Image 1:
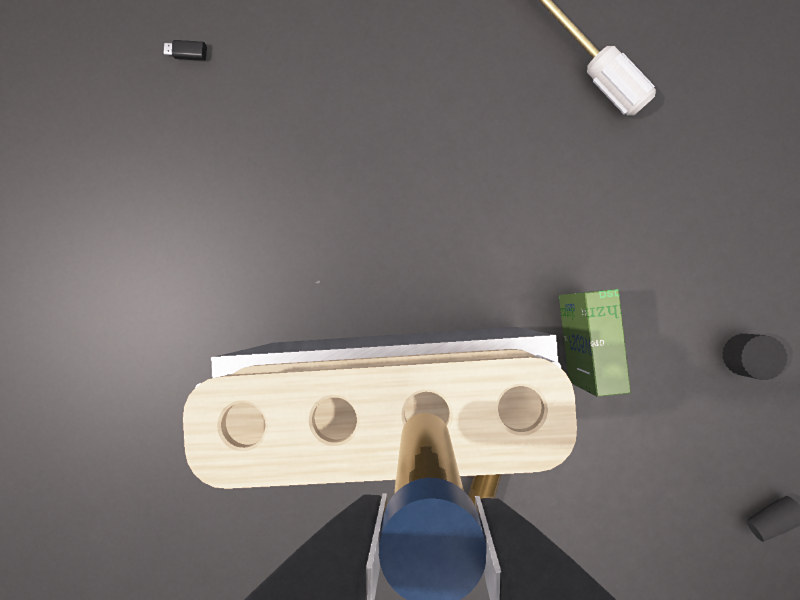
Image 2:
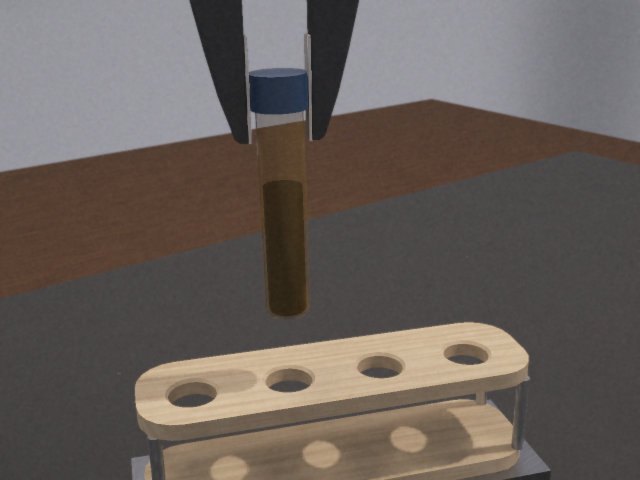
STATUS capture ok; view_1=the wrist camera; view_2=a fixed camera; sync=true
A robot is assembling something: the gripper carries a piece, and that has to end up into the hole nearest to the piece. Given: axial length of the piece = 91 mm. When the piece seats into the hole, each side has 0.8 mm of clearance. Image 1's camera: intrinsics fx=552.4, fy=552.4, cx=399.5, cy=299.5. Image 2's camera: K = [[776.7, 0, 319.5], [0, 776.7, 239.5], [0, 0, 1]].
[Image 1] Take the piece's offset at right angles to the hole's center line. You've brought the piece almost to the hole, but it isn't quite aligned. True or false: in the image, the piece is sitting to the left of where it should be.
True

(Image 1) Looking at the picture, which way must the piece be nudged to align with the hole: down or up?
Up
